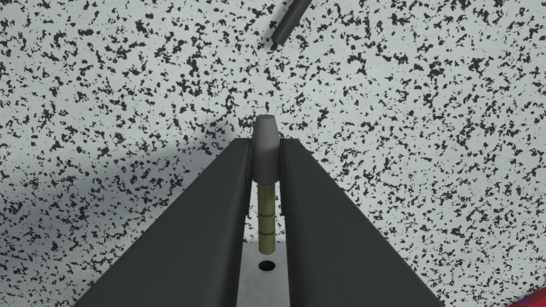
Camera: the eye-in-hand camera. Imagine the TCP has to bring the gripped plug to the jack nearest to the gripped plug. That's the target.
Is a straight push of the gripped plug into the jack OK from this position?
Yes. It's lined up and straight, so slide it straight in.
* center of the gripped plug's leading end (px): (267, 251)
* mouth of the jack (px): (266, 265)
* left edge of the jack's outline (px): (258, 265)
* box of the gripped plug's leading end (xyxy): [261, 248, 272, 255]
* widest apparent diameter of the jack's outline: 17 px
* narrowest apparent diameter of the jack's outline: 11 px
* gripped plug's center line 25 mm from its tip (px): (266, 191)
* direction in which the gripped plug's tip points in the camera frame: [0.00, 0.94, 0.34]
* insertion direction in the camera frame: [-0.01, 0.94, 0.35]
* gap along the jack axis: 6.4 mm
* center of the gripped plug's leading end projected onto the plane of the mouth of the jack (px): (266, 265)
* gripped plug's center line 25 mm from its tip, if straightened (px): (267, 192)
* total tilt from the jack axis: 1 degree
